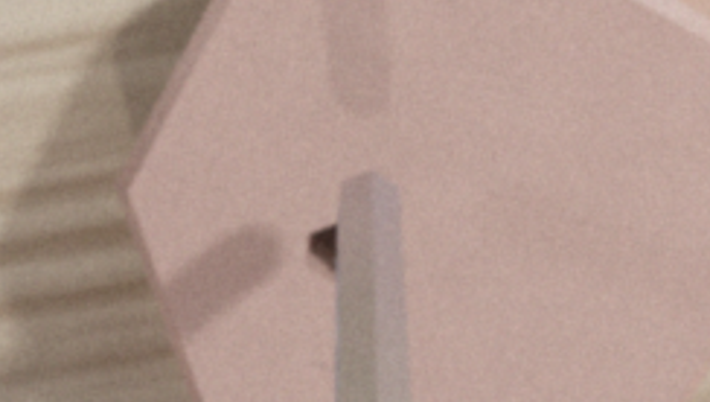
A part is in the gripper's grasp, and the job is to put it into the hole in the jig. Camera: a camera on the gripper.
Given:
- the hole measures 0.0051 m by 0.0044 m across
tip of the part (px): (368, 198)
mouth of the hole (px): (335, 253)
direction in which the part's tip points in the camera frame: [-0.02, -0.43, 0.90]
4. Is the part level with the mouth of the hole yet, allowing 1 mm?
no
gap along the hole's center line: 6.8 mm
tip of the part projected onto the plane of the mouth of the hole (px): (375, 166)
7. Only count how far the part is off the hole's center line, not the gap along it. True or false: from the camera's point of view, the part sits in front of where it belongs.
True
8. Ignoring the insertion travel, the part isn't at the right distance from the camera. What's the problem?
It's too close to the camera.
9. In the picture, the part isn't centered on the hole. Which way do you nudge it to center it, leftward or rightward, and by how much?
Leftward, 1.5 mm
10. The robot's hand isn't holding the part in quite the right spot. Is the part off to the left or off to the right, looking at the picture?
It's off to the right.
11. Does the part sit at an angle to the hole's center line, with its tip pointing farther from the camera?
no
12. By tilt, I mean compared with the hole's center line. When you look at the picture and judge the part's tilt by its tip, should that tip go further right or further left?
The tip should go further right.
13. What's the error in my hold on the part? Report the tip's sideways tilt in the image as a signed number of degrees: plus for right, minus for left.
-4.9°
